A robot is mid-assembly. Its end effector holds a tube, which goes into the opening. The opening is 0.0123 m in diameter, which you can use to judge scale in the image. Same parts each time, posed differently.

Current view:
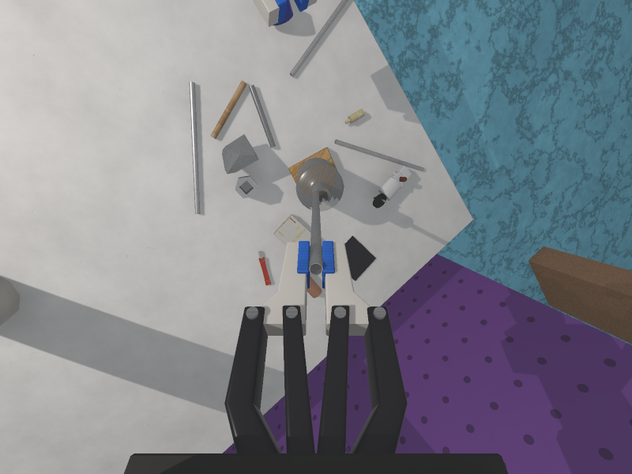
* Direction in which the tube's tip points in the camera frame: [0.00, -0.37, 0.93]

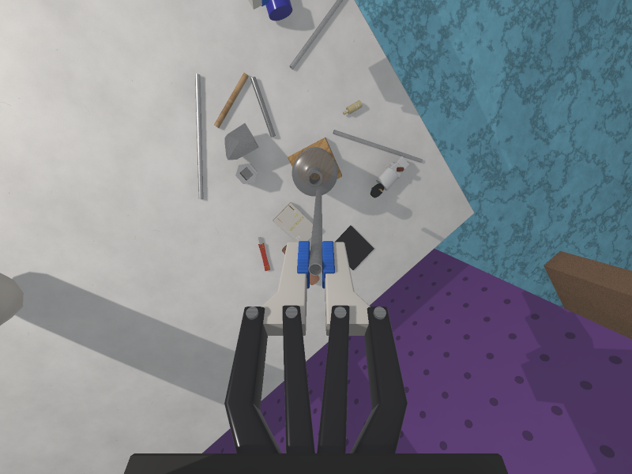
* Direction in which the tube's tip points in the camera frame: [0.02, -0.38, 0.92]

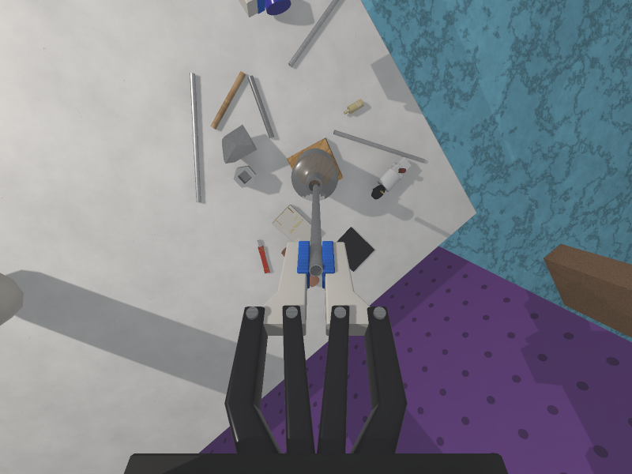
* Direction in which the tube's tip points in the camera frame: [0.00, -0.41, 0.91]
